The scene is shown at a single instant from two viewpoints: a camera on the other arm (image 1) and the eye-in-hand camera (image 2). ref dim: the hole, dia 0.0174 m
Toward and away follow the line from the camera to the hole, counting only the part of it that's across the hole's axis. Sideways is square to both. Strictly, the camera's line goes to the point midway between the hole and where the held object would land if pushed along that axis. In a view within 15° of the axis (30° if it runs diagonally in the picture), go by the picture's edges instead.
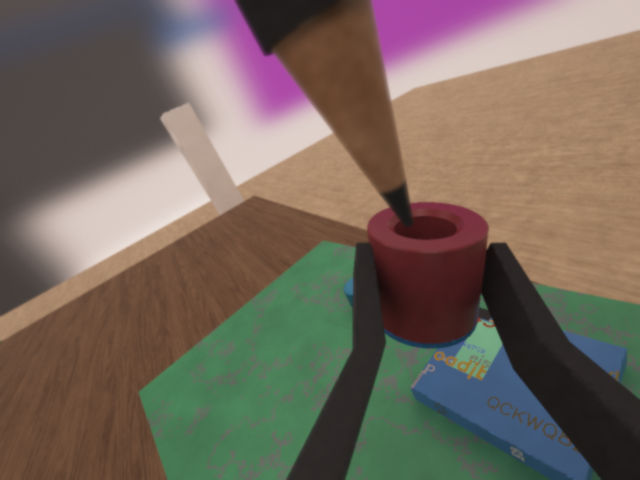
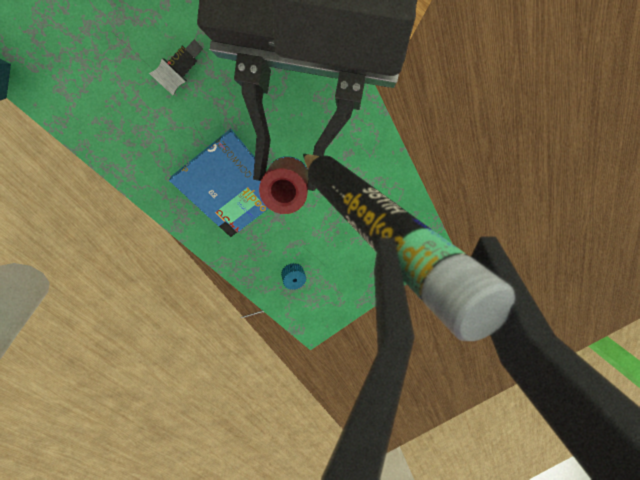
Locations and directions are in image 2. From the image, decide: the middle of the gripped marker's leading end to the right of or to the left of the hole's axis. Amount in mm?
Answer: right, 5.2 mm
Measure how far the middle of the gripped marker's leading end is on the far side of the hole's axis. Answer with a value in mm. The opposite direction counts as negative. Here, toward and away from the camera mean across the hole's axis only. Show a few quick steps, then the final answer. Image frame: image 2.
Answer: Image 2: leading end at [304, 154], hole at [283, 192]
Image 1: leading end at [409, 224], hole at [424, 222]
Let g be the gap along the axis, d the offset away from image 2's camera, and s the offset to the right in image 2
s ≈ 5.2 mm
In image 2 it looks -25.2 mm out along the axis: 0.37 g + 0.93 d - 0.03 s = -25.2
In image 1 it looks -0.3 mm out along the axis: 0.91 g + 0.42 d - 0.03 s = -0.3
Solving: g = 15.0 mm, d = -32.9 mm
=> -32.9
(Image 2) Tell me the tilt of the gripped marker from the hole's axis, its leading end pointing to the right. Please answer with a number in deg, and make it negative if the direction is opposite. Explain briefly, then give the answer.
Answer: Leading end at [304, 154]
50 mm back along its center line: [335, 182]
If it were straight, that would be at [296, 182]
The difference has a component of 37.2 px to the right
At about 2.16 px/mm, that's 37.2 / 2.16 = 17.2 mm
Its back end leans asin(17.2 / 50) = 20° that way, so its leading end points to the left
=> -20
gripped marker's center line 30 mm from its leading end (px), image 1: [332, 51]
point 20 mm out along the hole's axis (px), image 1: [426, 152]
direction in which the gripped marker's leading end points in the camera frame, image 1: [0.46, 0.78, 0.42]
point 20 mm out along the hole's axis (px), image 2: [279, 203]
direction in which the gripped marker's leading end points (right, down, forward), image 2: [-0.35, -0.47, 0.81]
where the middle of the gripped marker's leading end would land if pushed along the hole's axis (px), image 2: [305, 148]
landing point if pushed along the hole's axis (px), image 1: [409, 293]
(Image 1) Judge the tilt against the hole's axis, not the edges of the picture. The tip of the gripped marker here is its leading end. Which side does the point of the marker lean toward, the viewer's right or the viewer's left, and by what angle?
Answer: The viewer's right, 20°
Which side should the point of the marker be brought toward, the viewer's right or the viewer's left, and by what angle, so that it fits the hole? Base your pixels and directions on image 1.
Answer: The viewer's left, 20°
